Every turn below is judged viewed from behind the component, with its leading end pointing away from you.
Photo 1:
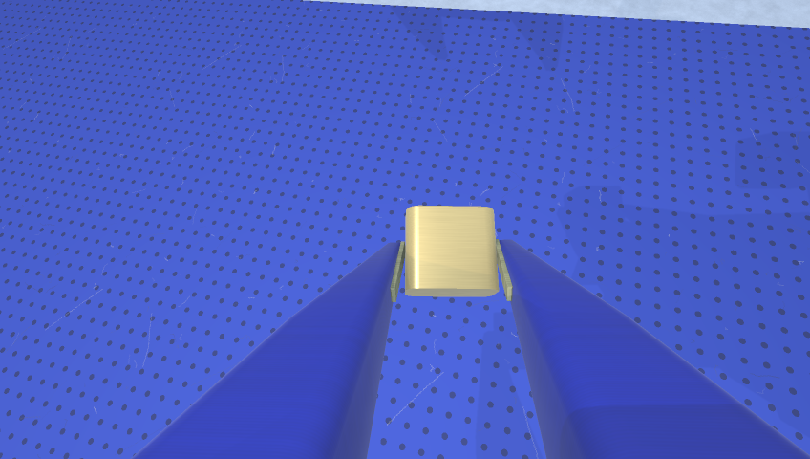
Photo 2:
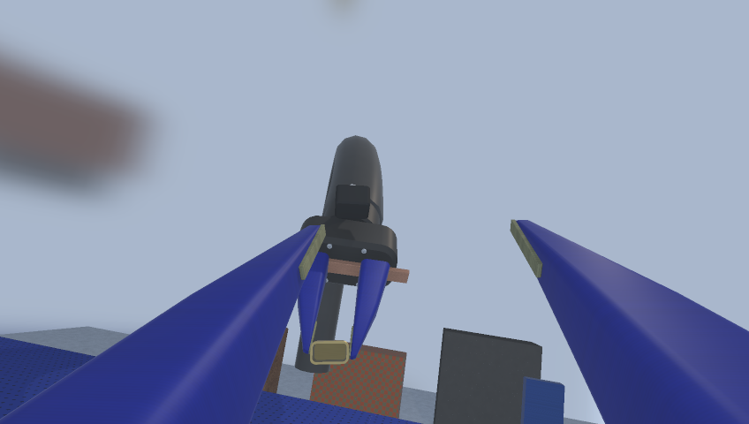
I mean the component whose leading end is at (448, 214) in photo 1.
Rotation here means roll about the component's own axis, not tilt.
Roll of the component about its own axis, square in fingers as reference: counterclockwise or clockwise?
clockwise

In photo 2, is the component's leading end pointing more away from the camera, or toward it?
toward
